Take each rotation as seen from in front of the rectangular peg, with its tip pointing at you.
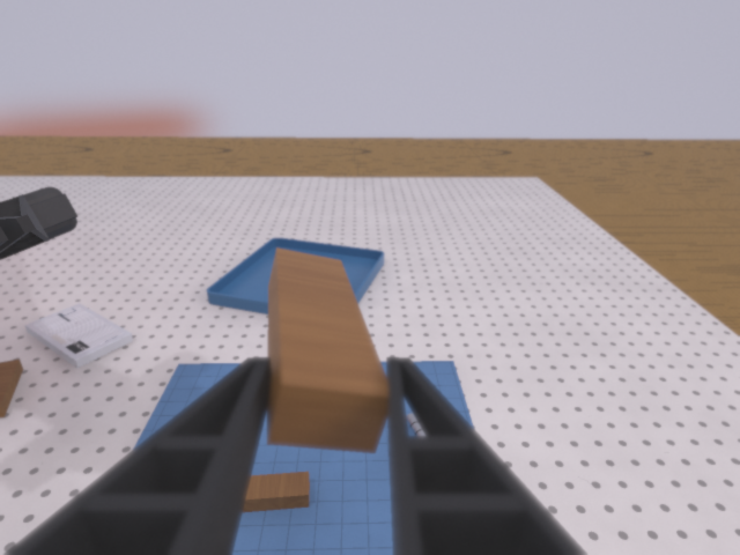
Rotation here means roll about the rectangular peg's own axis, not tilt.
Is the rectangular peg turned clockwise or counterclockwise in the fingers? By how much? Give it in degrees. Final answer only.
Counterclockwise, 16°

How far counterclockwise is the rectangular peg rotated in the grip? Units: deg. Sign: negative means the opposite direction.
16
